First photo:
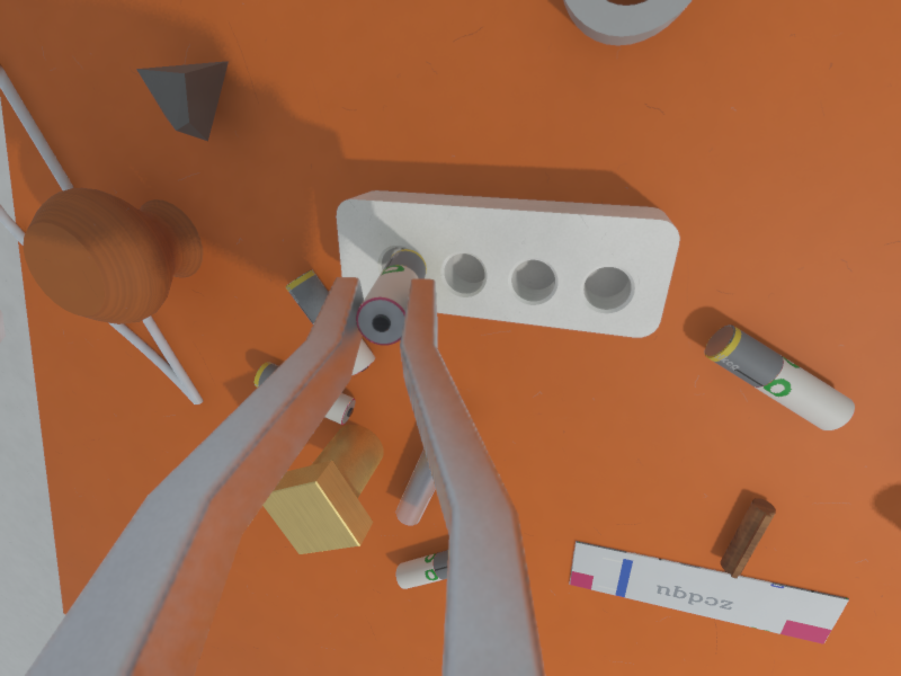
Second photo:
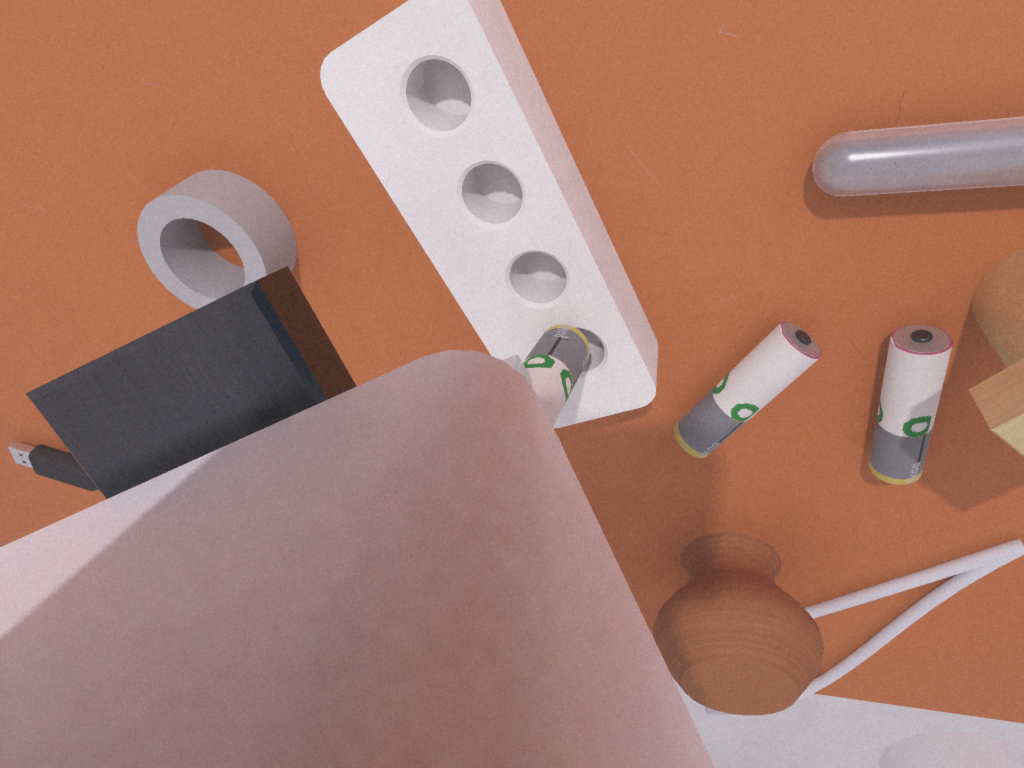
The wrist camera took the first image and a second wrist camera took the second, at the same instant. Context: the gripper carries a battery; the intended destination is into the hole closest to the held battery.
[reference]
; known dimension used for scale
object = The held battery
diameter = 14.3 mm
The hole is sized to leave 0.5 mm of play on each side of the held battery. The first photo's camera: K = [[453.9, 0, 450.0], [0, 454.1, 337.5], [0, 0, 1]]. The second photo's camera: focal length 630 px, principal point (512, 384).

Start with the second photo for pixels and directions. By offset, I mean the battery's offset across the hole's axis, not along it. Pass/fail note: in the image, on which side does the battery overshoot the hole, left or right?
Left
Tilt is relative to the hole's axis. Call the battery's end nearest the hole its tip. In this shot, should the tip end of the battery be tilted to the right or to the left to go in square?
It should be tilted to the left.
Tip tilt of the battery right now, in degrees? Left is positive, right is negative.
-8°
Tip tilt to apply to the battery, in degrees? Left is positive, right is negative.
+8°
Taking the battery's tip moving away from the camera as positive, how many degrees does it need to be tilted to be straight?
-10°
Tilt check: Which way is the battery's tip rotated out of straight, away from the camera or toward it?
The tip is rotated 10° away from the camera.
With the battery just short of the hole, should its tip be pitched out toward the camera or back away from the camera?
Out toward the camera
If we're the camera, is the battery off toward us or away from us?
toward us
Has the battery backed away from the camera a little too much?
No
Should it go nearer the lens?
No
